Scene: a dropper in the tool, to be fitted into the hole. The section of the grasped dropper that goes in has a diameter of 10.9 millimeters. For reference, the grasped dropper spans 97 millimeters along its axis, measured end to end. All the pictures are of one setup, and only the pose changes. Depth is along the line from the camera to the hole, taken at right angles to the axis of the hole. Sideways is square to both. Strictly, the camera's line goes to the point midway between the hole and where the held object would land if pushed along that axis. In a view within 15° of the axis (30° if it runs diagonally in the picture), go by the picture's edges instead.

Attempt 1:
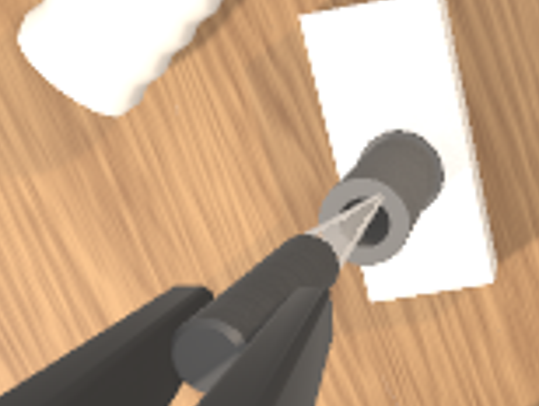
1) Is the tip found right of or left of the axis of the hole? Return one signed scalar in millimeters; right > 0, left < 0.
4.3
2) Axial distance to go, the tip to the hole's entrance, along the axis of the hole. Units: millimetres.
Unclear at this size: about 0 to 18 mm. A closer look would help.

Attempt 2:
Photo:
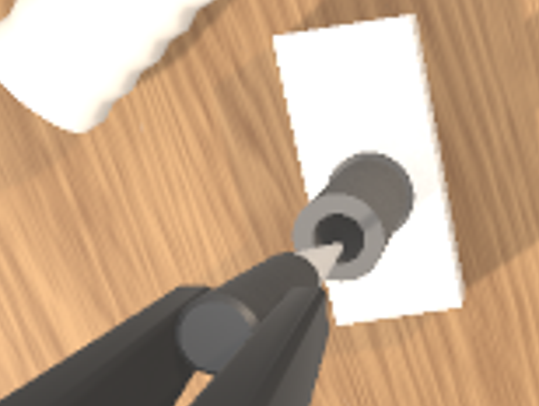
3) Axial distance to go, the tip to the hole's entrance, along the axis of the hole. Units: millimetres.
Unclear at this size: about 0 to 16 mm. A closer look would help.

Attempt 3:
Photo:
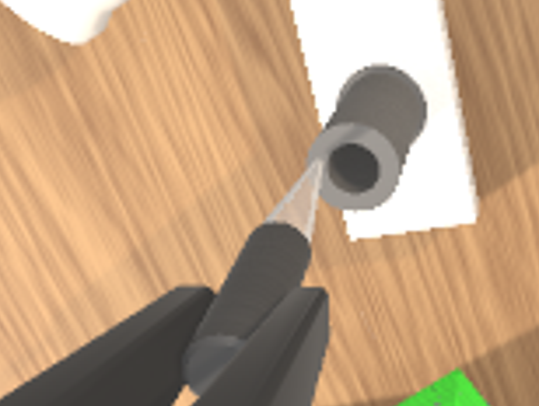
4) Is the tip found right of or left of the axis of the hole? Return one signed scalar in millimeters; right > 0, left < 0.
-7.8
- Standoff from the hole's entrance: 1.5 mm

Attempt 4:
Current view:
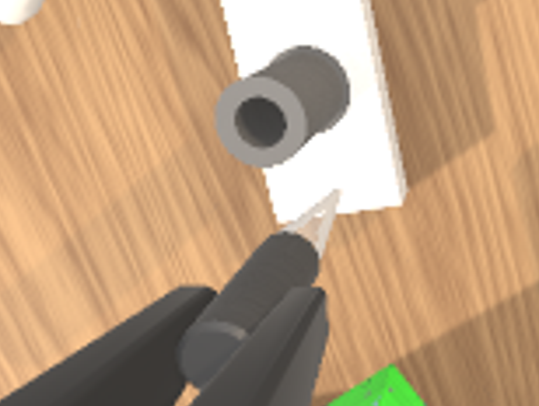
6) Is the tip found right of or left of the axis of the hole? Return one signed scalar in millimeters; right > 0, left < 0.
19.8
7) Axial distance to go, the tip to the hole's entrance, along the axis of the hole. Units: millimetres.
Unclear at this size: about 2 to 27 mm. A closer look would help.

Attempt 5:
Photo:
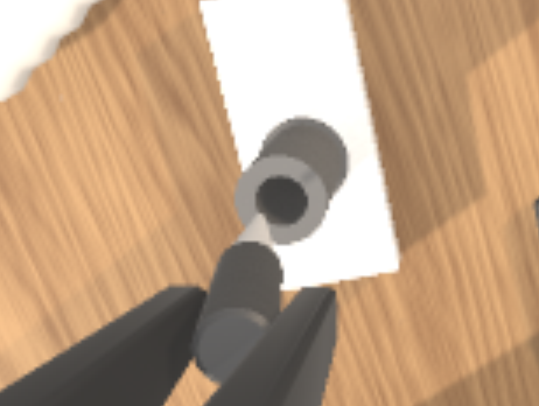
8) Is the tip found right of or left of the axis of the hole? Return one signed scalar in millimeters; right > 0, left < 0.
-2.3
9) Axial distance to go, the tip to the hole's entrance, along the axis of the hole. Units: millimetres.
Unclear from nearly end-on: about 0 to 22 mm. A side view would settle it.

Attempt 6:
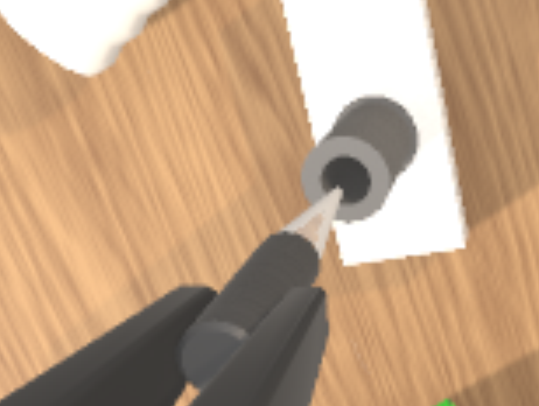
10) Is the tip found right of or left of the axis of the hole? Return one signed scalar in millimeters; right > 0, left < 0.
0.0
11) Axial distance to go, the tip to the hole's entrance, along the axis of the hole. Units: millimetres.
Unclear at this size: about 3 to 28 mm. A closer look would help.
